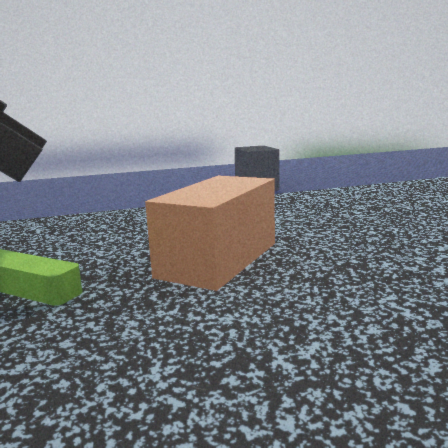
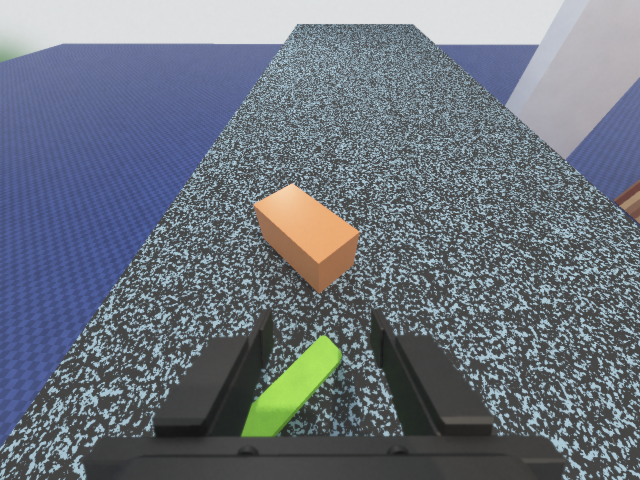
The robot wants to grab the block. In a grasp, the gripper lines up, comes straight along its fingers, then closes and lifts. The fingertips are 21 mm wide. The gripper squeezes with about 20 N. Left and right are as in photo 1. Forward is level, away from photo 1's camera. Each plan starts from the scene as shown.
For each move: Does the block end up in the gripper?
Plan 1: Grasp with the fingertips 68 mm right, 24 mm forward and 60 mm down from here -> No
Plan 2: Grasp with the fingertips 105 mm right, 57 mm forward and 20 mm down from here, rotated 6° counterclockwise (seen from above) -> No
